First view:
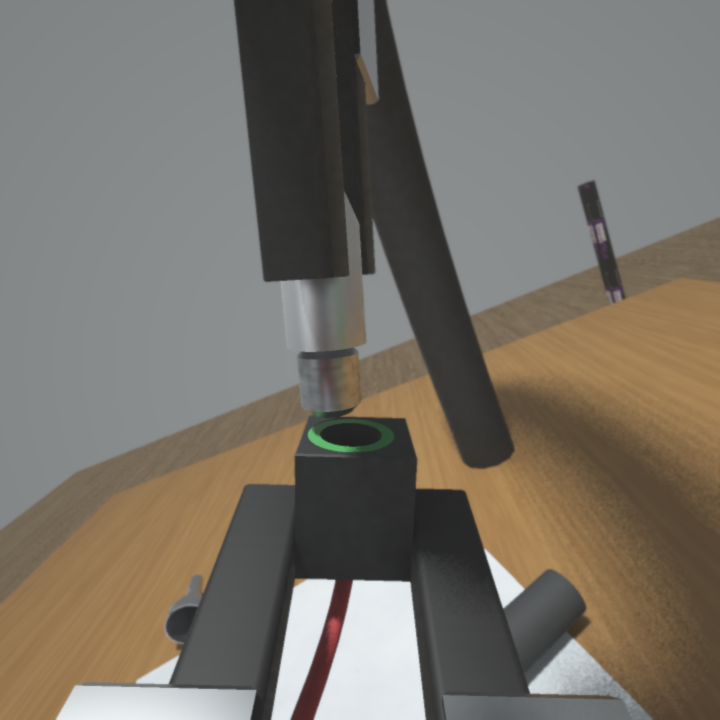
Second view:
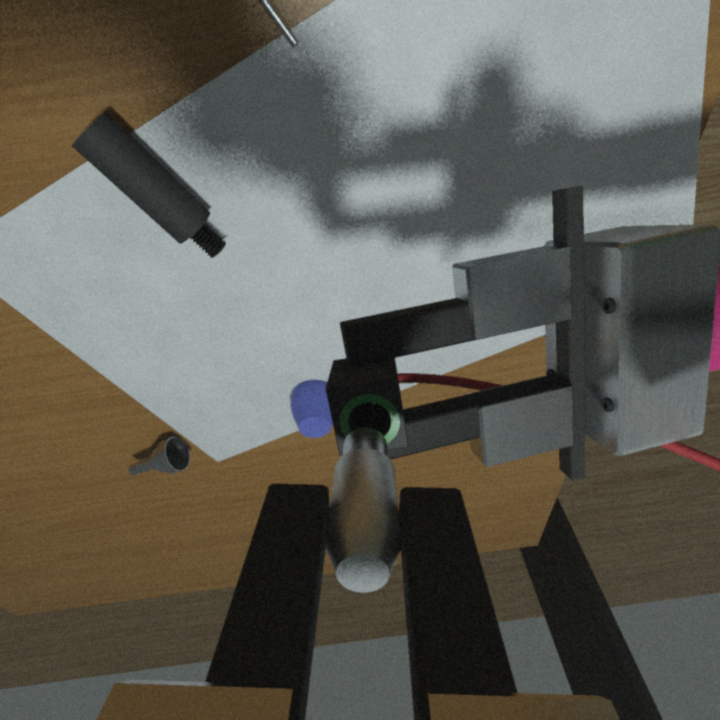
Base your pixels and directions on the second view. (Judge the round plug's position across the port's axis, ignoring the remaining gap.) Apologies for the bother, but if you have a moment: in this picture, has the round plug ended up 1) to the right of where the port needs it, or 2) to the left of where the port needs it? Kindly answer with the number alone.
2

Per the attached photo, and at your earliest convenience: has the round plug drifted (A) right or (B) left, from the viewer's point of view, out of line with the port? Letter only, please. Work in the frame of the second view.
B

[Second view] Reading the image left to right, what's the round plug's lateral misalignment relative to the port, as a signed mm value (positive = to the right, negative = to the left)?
-1.1 mm

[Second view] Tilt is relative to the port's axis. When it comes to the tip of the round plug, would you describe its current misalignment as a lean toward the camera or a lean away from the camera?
Toward

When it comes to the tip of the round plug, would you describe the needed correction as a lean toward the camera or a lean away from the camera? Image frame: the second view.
Away

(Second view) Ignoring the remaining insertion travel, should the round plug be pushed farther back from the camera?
No.

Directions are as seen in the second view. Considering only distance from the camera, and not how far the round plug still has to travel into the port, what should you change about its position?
Move it closer to the camera
